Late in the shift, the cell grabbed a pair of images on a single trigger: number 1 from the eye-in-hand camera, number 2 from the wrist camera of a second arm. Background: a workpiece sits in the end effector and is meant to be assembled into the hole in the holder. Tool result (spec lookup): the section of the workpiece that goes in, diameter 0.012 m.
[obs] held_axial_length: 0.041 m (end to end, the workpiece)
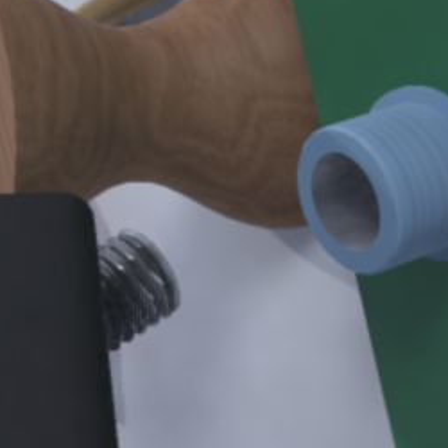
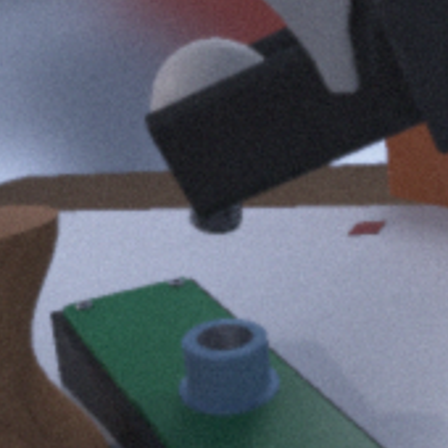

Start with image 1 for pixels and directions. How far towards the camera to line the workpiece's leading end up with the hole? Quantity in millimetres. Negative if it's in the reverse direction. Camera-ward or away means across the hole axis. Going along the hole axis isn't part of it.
-0.2
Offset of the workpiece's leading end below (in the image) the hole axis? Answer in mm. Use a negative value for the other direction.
0.1
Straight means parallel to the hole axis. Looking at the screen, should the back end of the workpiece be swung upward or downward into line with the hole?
upward
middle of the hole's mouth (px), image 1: (344, 201)
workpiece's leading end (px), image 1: (151, 269)
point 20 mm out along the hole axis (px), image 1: (215, 246)
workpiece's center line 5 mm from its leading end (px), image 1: (118, 290)
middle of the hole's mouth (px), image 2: (225, 337)
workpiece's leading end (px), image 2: (215, 221)
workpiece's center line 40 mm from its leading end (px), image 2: (221, 48)
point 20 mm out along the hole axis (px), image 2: (218, 260)
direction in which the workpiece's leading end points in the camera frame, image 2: [-0.16, 0.79, 0.59]
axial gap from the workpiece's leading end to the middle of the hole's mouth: 29.3 mm
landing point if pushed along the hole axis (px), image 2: (226, 336)
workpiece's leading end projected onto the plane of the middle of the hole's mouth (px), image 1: (345, 202)
